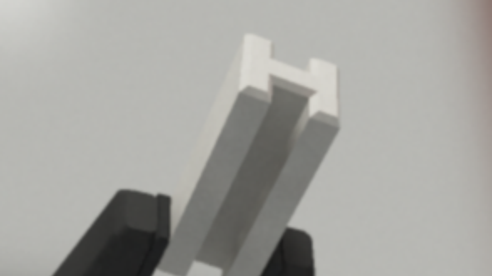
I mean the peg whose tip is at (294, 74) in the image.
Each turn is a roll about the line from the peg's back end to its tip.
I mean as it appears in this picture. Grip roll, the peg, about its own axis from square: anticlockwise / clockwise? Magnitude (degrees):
7° clockwise
